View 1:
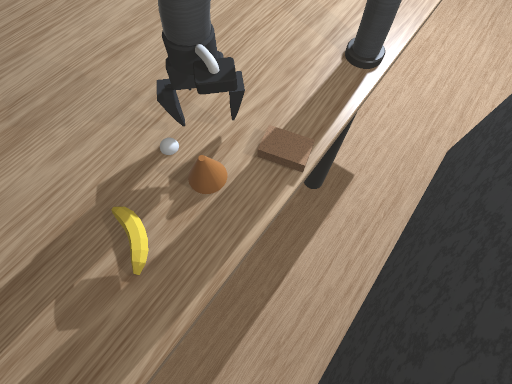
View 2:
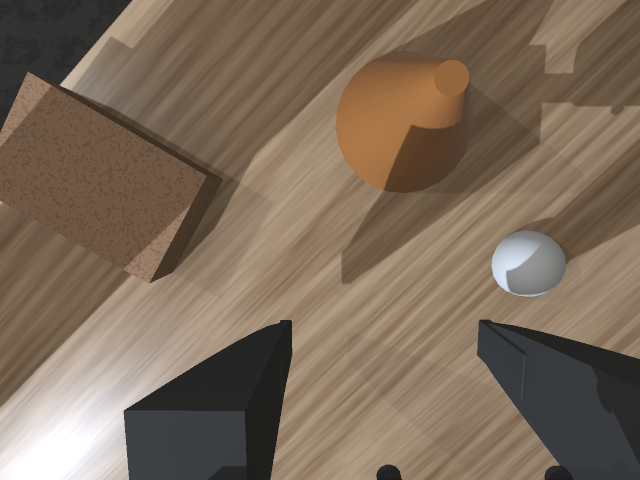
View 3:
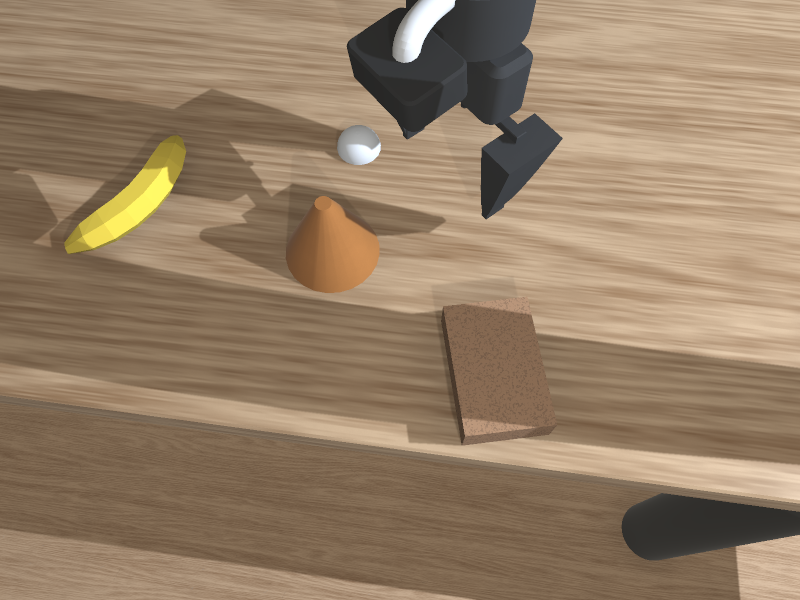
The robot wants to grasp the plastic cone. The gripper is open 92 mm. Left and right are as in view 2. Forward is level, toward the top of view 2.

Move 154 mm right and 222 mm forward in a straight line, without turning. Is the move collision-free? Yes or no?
No
